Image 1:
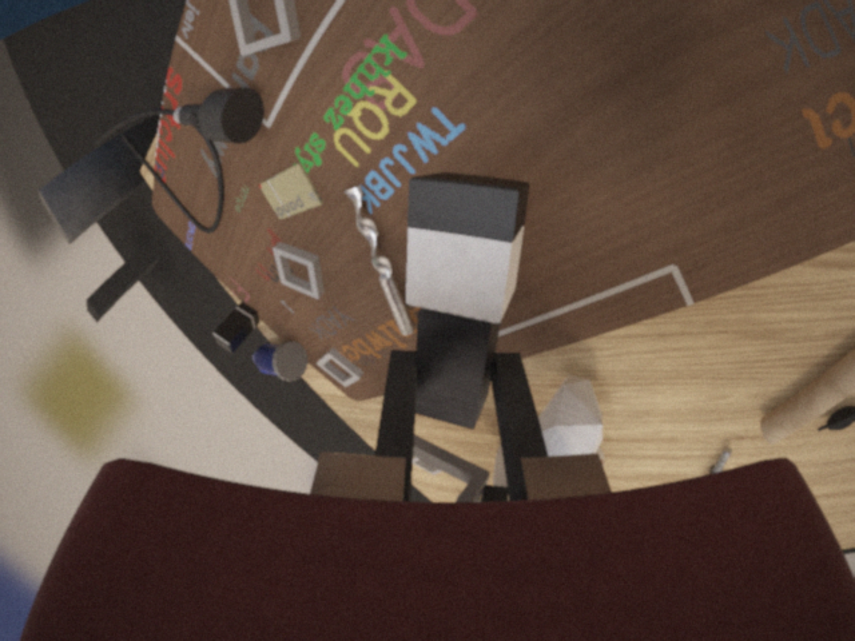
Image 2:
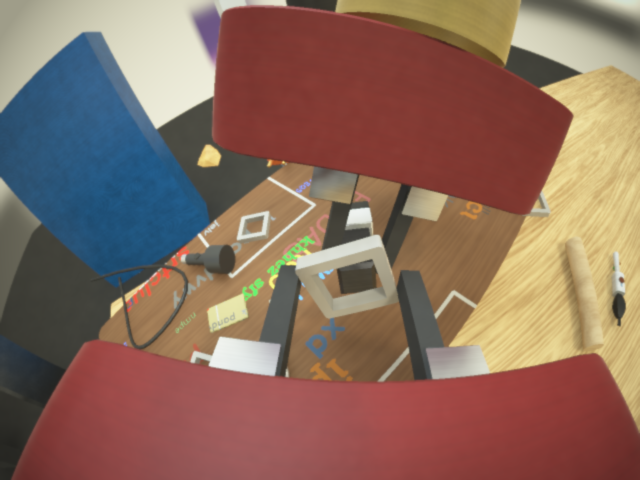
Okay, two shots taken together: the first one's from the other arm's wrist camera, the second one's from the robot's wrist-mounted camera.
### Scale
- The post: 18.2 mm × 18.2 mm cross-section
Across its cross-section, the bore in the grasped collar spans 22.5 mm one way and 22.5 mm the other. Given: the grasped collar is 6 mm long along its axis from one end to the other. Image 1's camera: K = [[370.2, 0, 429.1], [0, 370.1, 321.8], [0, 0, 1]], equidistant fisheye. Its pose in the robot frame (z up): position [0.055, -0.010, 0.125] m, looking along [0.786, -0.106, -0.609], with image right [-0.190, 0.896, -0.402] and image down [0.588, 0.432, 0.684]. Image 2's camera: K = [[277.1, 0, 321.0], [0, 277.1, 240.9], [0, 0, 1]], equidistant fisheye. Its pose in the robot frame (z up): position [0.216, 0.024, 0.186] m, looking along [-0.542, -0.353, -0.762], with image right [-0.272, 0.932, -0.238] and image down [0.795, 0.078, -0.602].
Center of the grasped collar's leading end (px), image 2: (350,275)
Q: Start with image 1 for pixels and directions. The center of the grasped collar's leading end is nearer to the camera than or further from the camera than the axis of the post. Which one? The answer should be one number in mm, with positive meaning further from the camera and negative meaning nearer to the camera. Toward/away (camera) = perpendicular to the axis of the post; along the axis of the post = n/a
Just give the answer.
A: -17.1
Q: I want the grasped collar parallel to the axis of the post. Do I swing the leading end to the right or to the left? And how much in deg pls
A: Right, 2.4 degrees
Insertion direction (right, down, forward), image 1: [0.05, -0.89, -0.46]
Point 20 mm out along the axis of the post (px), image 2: (359,311)
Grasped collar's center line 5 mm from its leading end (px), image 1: (422,493)
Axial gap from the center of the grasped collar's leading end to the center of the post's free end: 17.9 mm
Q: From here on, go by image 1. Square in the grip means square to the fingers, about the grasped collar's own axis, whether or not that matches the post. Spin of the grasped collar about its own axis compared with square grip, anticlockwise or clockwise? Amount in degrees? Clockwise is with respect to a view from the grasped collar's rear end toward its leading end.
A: Anticlockwise, 23.1 degrees
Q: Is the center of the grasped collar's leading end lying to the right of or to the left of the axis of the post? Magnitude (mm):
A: Left, 6.7 mm
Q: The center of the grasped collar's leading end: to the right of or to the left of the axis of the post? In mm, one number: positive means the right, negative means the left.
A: -6.7
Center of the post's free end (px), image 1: (452,407)
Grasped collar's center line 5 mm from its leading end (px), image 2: (350,284)
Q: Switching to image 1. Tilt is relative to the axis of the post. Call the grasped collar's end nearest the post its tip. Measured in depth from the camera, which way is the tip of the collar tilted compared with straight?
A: Toward the camera
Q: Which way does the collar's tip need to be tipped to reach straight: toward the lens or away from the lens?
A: Away from the lens, by 7.7°.
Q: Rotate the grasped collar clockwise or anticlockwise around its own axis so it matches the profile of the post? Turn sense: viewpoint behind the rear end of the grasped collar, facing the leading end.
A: Clockwise
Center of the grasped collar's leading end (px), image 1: (422,485)
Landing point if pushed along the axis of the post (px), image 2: (349,249)
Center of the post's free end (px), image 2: (357,281)
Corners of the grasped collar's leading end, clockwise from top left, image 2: (295,257), (379,233), (397,289), (327,307)
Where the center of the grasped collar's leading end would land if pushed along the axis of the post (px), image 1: (424,446)
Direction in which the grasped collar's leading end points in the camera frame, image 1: [0.00, -0.82, -0.57]
